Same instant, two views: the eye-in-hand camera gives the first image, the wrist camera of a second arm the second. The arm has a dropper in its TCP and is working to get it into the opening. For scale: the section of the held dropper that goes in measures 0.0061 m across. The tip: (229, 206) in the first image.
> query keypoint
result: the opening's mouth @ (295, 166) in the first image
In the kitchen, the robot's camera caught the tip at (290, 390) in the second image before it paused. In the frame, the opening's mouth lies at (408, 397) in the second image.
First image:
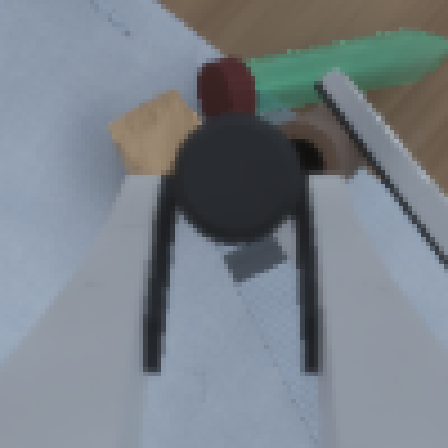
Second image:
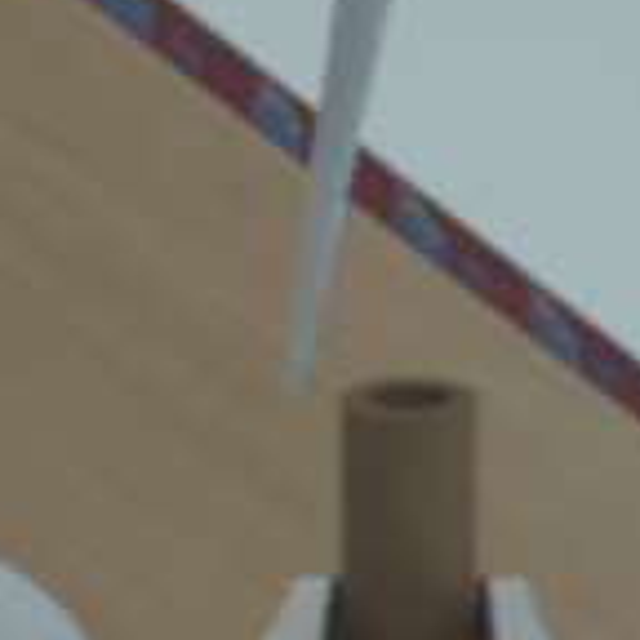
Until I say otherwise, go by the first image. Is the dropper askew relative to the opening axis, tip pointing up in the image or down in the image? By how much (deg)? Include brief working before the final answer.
Tip at (229, 206)
50 mm back along its center line: (232, 195)
If it were straight, that would be at (156, 253)
The difference has a component of 57.7 px up in the image
At about 9.83 px/mm, that's 57.7 / 9.83 = 5.9 mm
Its tail end leans asin(5.9 / 50) = 7° that way, so its tip points down in the image
Answer: Down, 7 degrees
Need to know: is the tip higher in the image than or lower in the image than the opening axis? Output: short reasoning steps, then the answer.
Tip at (229, 206), opening at (295, 166)
Gap along the axis ≈ 0.2 mm
Pushed straight in, it lands at (229, 205)
Its miss has a component of 39.9 px down in the image
Scale that way ≈ 8.07 px/mm
Offset = 39.9 / 8.07 = 4.9 mm
Answer: Lower
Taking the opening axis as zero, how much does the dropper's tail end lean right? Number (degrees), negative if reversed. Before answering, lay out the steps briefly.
Tip at (229, 206)
50 mm back along its center line: (232, 195)
If it were straight, that would be at (156, 253)
The difference has a component of 74.6 px right
At about 9.73 px/mm, that's 74.6 / 9.73 = 7.7 mm
Its tail end leans asin(7.7 / 50) = 9° that way, so its tip points left
Answer: 9
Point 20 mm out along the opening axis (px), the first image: (274, 180)
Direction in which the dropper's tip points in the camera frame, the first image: [0.00, 0.07, 1.00]
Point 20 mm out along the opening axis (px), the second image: (408, 148)
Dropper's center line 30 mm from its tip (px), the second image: (359, 19)
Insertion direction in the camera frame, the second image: [0.00, 0.95, 0.31]
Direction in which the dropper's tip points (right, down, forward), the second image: [-0.19, 0.93, 0.30]
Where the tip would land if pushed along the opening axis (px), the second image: (290, 393)
